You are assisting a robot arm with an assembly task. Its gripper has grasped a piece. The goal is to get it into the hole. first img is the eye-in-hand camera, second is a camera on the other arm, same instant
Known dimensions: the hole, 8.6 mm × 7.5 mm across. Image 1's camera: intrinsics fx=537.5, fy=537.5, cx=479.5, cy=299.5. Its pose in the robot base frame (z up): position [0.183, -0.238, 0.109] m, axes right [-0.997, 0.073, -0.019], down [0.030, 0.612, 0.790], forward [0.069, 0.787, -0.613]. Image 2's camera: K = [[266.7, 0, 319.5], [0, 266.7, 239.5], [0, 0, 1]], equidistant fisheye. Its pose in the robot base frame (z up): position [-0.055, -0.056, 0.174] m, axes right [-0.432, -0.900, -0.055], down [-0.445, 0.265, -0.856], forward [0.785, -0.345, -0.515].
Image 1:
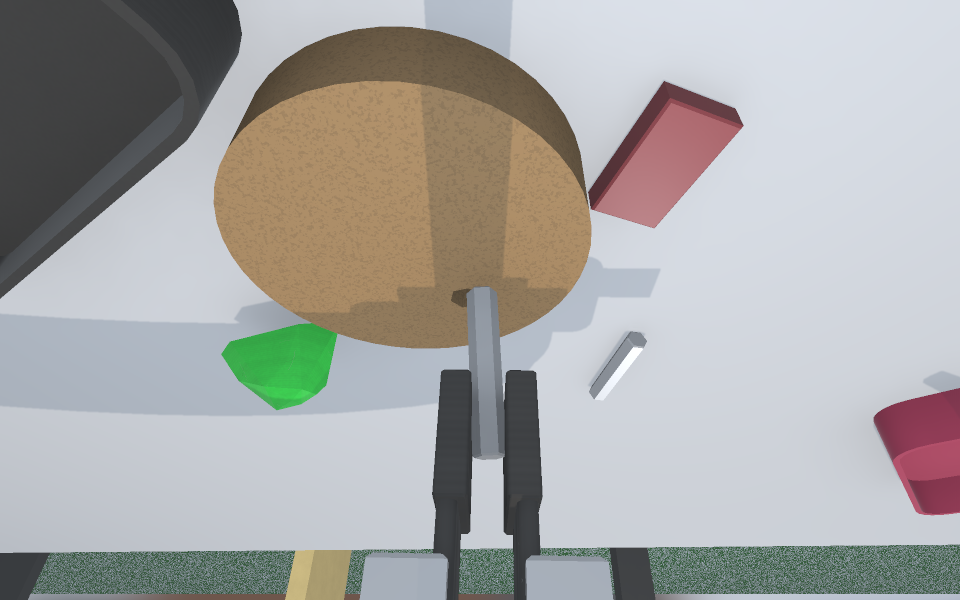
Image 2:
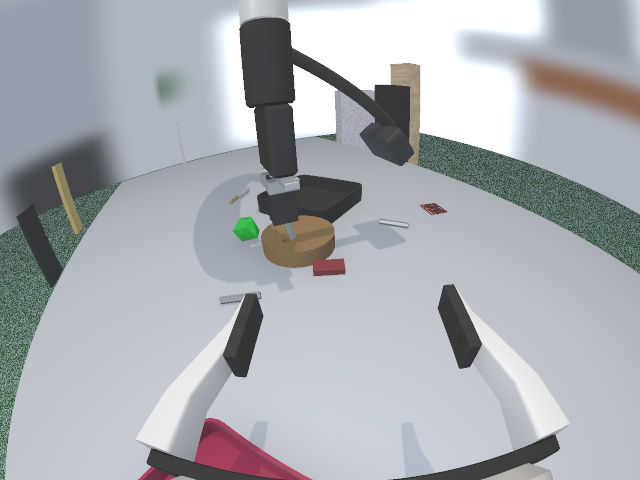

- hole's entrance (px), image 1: (465, 298)
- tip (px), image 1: (481, 291)
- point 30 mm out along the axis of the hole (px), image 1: (461, 398)
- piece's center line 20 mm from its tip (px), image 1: (485, 366)
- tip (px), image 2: (292, 238)
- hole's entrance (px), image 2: (285, 240)
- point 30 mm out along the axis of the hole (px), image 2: (282, 216)
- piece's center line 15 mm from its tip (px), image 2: (288, 227)
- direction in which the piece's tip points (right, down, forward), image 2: [0.23, 0.76, 0.61]
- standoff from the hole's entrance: 3.8 mm
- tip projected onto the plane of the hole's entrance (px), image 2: (293, 240)
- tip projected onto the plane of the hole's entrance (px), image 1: (481, 279)
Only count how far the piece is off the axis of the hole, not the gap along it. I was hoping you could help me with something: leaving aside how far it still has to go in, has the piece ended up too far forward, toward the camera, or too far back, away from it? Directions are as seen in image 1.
forward
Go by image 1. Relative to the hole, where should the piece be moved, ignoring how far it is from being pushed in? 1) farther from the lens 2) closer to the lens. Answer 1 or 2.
1
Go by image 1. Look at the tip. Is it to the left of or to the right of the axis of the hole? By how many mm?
4.1 mm right
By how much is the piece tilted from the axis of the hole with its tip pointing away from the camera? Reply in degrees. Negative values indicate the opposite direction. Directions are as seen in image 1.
-12.4
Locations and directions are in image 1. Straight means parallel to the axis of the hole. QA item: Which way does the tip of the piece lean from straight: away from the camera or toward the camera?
The tip leans 12.4° toward the camera.
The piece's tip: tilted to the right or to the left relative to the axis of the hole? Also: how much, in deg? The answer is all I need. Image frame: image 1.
3.8° left
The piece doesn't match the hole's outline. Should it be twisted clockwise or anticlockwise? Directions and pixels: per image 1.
anticlockwise
